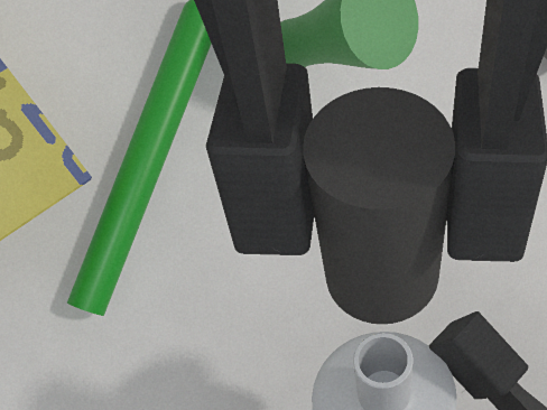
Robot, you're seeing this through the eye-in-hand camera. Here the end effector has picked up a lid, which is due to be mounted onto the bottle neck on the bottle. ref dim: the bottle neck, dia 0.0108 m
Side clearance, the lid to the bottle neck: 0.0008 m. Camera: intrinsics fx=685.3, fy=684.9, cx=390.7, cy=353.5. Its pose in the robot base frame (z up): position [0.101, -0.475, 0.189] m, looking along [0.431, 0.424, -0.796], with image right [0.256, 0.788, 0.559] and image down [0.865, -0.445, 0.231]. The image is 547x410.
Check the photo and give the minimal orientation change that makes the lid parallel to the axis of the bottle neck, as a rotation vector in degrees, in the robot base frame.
[0, 0, 0]

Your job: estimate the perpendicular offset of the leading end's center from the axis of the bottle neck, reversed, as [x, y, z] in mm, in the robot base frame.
[1.3, -1.4, 1.0]

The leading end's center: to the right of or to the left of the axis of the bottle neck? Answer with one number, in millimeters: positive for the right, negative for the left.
0

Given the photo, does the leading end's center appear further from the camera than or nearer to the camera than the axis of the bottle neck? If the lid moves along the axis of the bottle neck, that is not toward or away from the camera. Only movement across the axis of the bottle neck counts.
Further

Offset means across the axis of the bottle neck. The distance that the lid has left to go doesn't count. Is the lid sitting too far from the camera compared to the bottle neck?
Yes

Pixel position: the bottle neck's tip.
(383, 359)

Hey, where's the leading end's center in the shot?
(382, 274)

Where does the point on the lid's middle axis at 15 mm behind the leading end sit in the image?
(380, 214)

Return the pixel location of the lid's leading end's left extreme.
(325, 275)

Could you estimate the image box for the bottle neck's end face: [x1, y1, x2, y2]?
[353, 332, 413, 387]

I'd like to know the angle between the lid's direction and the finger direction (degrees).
9

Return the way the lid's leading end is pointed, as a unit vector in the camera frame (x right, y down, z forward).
[0.00, 0.39, 0.92]

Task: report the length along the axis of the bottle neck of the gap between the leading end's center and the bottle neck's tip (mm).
27

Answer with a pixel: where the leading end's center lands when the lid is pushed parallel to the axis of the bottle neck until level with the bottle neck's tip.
(384, 348)
